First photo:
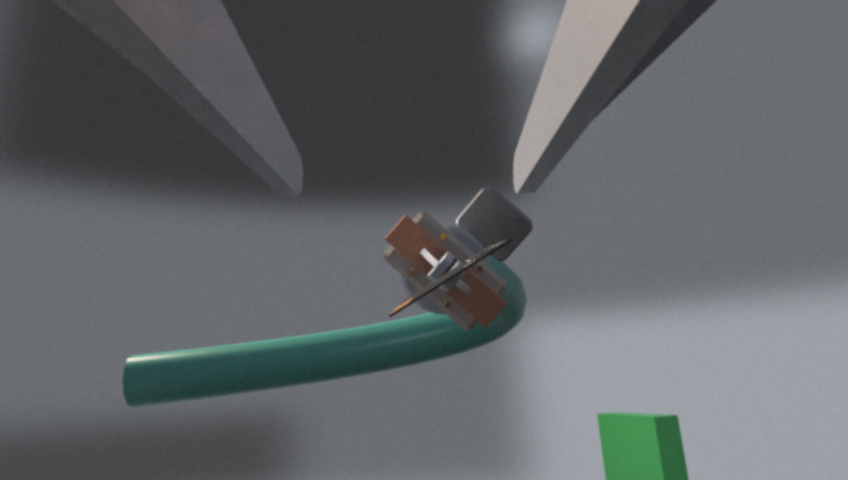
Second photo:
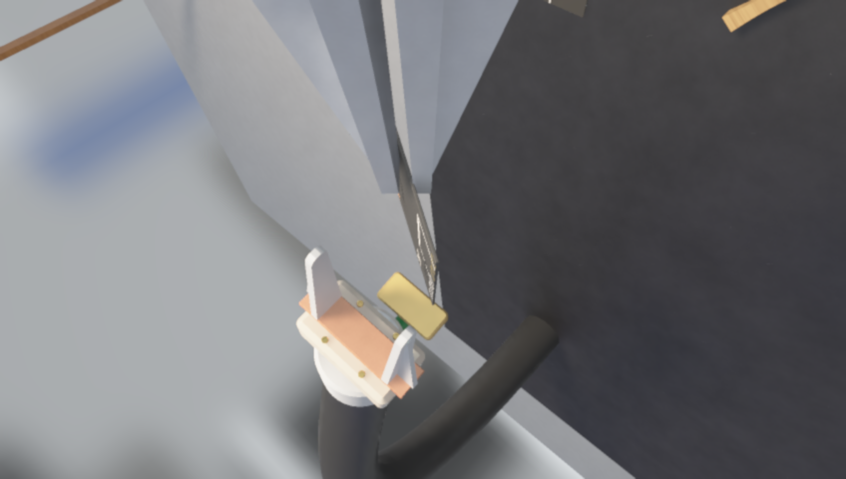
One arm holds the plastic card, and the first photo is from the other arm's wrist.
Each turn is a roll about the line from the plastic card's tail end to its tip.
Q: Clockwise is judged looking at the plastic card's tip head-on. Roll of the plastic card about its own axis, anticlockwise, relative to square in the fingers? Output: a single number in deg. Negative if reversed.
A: -17

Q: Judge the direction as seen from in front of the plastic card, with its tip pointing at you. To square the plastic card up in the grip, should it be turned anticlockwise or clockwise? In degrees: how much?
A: Anticlockwise, 17°
